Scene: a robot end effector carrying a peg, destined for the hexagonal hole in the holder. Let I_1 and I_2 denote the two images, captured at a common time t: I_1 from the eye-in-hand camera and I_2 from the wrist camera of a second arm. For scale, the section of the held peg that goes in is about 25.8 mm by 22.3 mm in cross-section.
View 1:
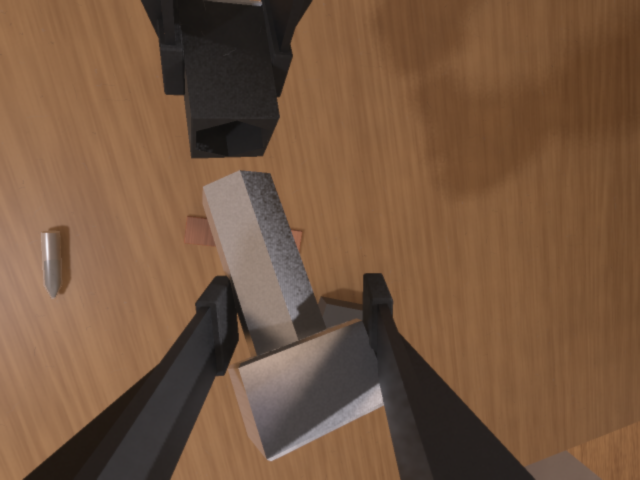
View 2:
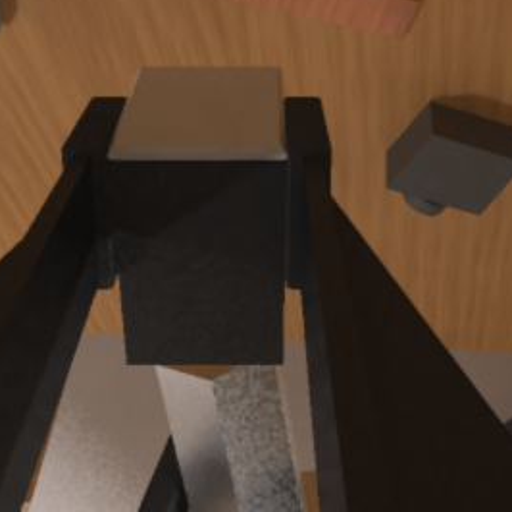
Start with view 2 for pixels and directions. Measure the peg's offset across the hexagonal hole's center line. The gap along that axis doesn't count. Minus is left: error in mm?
0.7 mm

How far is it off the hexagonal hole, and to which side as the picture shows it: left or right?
0.7 mm to the right

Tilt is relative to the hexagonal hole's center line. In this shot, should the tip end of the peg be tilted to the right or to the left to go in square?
It should be tilted to the right.

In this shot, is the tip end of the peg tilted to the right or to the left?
It's tilted to the left.

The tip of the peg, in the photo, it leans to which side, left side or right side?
left

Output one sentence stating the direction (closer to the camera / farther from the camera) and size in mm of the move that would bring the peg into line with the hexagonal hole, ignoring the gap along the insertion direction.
Move it 7.2 mm closer to the camera.

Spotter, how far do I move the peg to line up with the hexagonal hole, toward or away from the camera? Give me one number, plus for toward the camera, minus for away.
+7.2 mm

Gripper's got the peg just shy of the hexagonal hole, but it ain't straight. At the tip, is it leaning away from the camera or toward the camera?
Away
